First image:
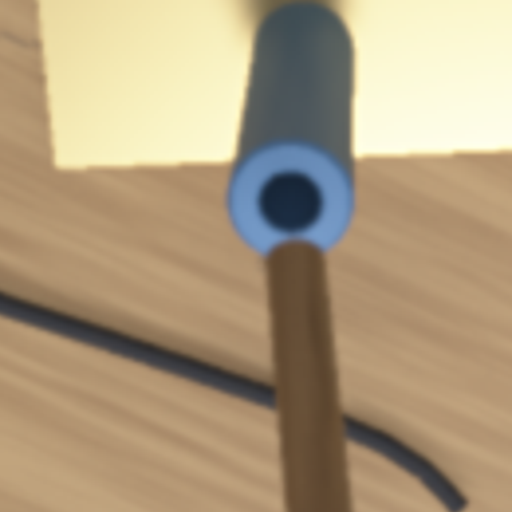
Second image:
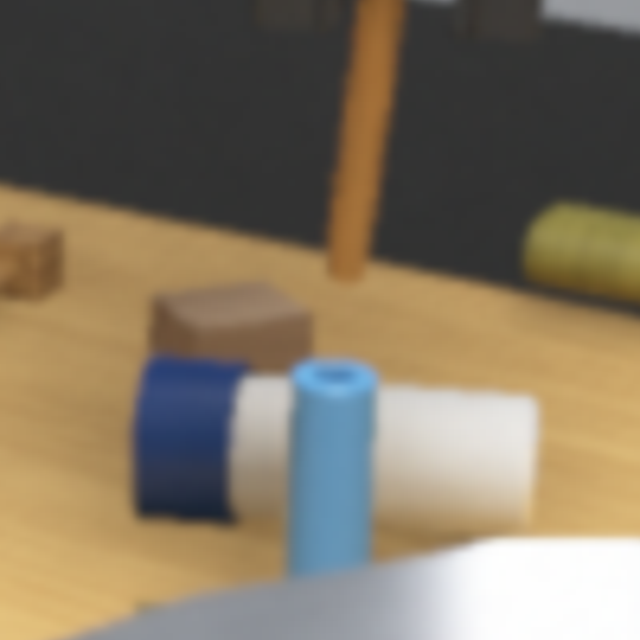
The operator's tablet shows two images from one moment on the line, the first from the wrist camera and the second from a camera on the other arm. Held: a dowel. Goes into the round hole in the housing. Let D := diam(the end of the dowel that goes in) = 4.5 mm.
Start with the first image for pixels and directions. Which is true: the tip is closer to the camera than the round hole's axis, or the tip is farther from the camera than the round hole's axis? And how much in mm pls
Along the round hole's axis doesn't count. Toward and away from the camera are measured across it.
0 mm

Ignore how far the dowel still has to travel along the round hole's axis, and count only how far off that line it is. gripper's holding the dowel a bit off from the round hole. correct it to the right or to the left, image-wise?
to the left

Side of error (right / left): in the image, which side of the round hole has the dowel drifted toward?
Right

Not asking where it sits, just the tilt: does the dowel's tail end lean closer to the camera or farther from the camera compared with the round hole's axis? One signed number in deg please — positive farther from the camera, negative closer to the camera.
22

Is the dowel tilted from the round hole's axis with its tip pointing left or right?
Left
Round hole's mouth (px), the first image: (290, 202)
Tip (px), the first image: (295, 261)
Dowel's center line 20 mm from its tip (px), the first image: (314, 464)
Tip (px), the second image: (345, 271)
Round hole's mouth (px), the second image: (334, 374)
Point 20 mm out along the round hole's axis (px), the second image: (341, 204)
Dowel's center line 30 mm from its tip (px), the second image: (374, 54)
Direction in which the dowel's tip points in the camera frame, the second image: [-0.11, 0.71, 0.70]
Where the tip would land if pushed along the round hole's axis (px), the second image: (341, 375)
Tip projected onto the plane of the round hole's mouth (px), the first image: (299, 206)
